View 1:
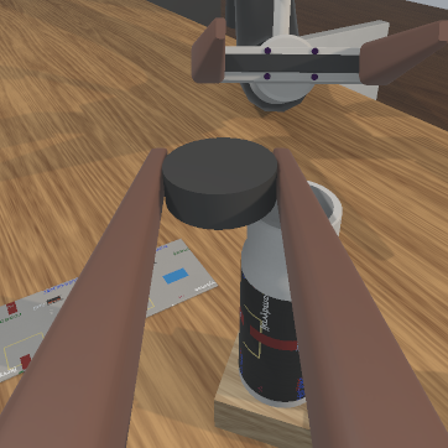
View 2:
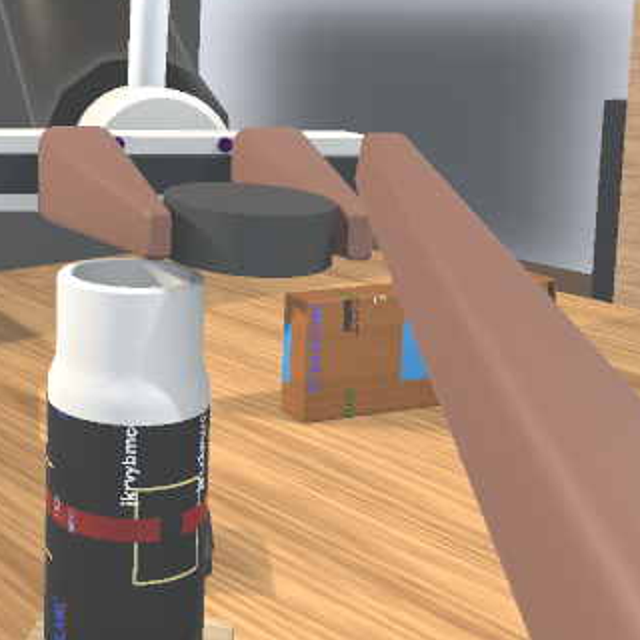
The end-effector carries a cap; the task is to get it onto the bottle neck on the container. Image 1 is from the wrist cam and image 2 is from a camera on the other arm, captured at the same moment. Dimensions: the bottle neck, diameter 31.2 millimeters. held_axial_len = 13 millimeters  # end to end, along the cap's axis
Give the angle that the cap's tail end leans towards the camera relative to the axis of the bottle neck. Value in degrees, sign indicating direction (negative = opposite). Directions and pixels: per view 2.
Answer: +2
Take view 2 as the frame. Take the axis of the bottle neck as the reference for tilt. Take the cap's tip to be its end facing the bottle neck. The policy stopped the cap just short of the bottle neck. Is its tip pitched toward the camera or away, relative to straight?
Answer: Its tip is pitched away from the camera.
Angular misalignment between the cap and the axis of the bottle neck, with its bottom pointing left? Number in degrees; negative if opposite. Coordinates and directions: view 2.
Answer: +2
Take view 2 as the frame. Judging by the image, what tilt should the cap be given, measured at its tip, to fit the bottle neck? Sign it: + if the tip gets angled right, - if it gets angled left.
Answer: 2°
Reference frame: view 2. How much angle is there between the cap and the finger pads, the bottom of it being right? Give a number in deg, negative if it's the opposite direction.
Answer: -2
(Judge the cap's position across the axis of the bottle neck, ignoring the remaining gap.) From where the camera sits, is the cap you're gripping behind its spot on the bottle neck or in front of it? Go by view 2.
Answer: Behind
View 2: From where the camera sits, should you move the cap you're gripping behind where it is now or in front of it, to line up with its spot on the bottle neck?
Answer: In front
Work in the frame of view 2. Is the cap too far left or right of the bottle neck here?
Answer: right
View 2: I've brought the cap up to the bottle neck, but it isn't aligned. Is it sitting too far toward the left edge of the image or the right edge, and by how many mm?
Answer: The right edge, 24.0 mm
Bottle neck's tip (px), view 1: (294, 202)
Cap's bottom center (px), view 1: (220, 196)
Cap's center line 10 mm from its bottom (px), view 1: (219, 170)
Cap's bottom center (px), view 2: (245, 255)
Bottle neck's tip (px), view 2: (130, 273)
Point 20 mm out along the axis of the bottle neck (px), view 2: (132, 180)
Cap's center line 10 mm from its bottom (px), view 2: (248, 210)
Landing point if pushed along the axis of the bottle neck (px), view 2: (244, 272)
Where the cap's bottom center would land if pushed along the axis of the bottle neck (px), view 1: (220, 205)
